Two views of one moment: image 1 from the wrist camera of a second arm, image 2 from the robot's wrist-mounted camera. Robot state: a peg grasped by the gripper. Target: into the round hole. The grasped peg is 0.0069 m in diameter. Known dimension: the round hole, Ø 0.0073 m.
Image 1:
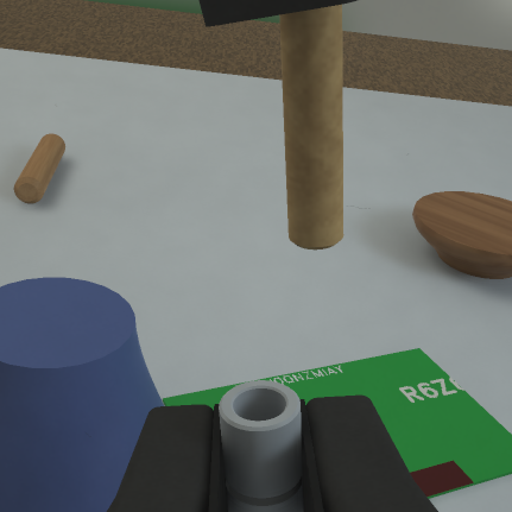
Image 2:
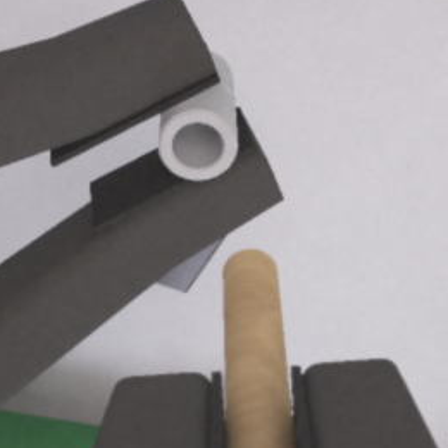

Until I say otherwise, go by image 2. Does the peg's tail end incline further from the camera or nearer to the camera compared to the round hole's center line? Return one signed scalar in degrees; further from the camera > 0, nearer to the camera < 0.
0
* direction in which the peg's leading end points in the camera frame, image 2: [-0.07, -0.46, 0.89]
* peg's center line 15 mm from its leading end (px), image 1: (313, 124)

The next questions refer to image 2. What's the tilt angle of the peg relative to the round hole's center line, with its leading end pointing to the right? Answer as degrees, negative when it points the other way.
0
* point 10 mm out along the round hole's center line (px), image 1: (255, 340)
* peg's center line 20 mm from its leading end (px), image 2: (256, 369)
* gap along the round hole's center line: 22.2 mm
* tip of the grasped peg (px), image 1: (316, 240)
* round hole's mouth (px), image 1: (259, 402)
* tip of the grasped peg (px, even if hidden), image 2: (249, 269)
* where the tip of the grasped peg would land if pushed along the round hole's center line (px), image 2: (244, 183)
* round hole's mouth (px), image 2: (197, 146)
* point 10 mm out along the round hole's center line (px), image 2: (197, 180)

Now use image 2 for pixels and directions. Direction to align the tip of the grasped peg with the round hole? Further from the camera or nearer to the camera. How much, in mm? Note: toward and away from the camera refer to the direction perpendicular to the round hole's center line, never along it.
6.2 mm nearer

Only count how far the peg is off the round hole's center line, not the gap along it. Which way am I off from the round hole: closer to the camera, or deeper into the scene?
Deeper into the scene.
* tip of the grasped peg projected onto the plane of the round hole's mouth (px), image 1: (318, 384)
